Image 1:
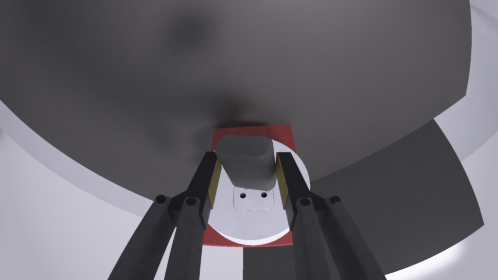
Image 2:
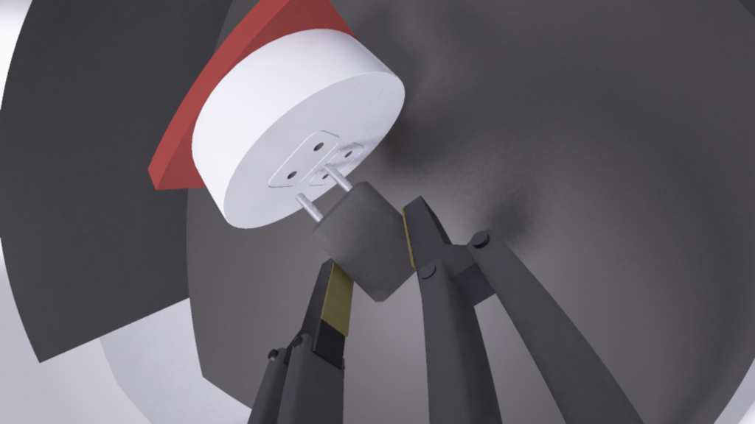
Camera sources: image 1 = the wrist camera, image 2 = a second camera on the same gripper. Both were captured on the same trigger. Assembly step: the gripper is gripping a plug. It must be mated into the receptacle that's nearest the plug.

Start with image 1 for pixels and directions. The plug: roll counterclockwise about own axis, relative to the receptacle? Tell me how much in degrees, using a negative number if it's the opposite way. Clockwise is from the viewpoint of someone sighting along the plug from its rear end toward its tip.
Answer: -13
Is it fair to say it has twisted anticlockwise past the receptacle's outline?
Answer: No
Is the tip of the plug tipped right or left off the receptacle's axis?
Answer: Right
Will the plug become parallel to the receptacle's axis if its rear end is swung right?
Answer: Yes
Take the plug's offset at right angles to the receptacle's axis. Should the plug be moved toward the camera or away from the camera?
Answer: toward the camera
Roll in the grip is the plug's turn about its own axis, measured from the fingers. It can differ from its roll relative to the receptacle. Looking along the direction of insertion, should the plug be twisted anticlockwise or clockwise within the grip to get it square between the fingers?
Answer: anticlockwise
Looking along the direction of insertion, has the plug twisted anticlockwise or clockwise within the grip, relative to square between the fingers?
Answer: clockwise
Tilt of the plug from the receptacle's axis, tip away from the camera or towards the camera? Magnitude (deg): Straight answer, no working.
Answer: Towards, 1°
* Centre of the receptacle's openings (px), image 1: (253, 195)
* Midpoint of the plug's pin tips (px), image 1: (257, 189)
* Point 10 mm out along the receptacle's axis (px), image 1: (252, 190)
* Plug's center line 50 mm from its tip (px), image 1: (246, 155)
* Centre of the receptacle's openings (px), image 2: (304, 161)
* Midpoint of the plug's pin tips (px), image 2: (312, 180)
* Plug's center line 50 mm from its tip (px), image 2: (388, 258)
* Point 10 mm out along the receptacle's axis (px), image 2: (317, 177)
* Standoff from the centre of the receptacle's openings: 8.5 mm
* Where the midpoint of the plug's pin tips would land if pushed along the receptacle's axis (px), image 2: (301, 167)
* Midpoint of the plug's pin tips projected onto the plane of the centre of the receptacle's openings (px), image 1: (257, 193)
